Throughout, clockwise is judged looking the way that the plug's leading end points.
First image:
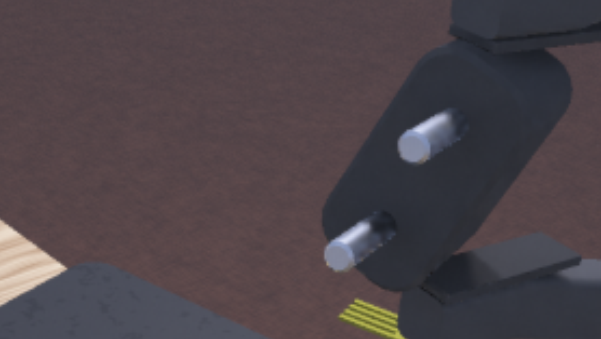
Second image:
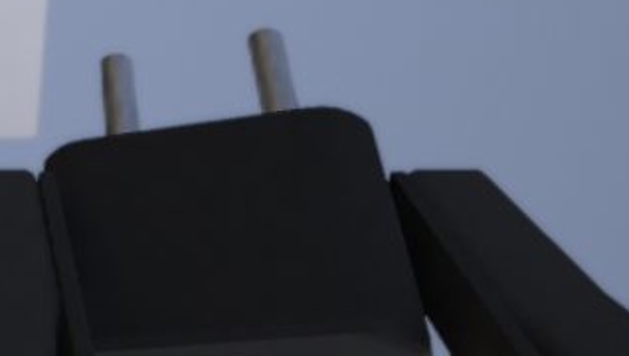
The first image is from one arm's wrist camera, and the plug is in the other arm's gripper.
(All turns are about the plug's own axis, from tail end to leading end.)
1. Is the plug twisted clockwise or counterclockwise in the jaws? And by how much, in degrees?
23 degrees counterclockwise
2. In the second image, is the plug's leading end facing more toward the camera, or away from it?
Away
